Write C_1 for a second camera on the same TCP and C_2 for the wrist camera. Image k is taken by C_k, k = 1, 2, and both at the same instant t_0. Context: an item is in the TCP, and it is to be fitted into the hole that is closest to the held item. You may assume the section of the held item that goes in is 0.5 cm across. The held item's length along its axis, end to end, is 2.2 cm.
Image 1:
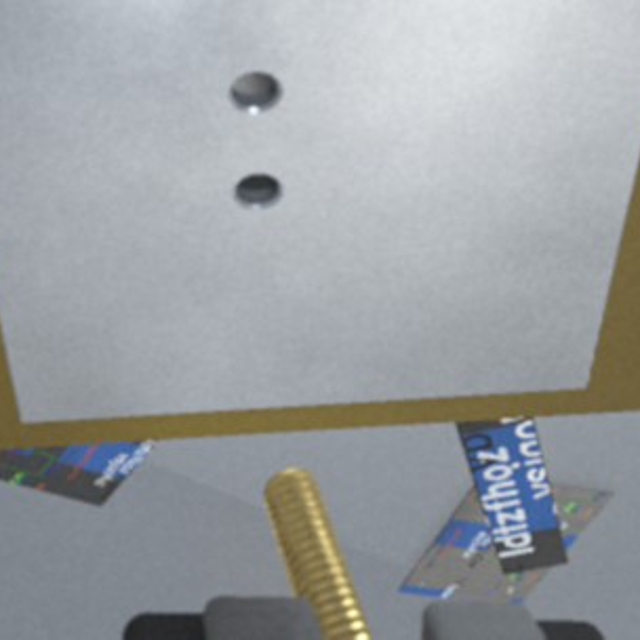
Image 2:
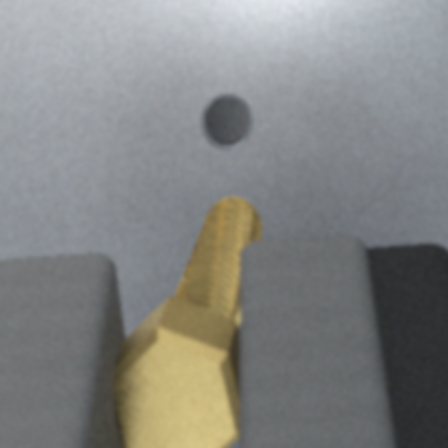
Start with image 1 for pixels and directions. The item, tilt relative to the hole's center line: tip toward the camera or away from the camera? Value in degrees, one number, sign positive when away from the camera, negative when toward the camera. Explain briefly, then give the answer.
If it were straight, the item would be seen about 63° from end-on
It's seen about 56° from end-on
Its back end leans 63 - 56 = 7° toward the camera, so its tip points away from the camera
=> 7
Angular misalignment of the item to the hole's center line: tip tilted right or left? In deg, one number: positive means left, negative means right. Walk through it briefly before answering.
Tip at [288, 486]
10 mm back along its center line: [329, 610]
If it were straight, that would be at [310, 623]
The difference has a component of 21.3 px right
At about 12.72 px/mm, that's 21.3 / 12.72 = 1.7 mm
Its back end leans asin(1.7 / 10) = 10° that way, so its tip points left
=> 10
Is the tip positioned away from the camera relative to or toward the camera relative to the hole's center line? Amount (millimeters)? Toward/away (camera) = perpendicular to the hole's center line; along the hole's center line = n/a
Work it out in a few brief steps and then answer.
Tip at [288, 486], hole at [257, 192]
Gap along the axis ≈ 34.0 mm
Pushed straight in, it lands at [240, 183]
Its miss has a component of 11.1 px toward the camera
Scale that way ≈ 5.85 px/mm
Offset = 11.1 / 5.85 = 1.9 mm
=> toward, 1.9 mm
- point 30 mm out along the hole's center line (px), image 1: [303, 449]
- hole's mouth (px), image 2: [227, 121]
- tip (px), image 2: [234, 225]
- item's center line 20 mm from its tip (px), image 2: [180, 386]
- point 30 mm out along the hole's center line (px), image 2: [209, 195]
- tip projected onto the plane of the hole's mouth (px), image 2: [247, 133]
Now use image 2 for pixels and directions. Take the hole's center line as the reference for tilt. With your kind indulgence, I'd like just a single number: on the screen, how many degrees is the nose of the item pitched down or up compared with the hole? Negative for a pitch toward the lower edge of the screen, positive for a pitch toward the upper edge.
+10°
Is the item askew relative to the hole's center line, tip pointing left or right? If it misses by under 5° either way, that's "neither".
right
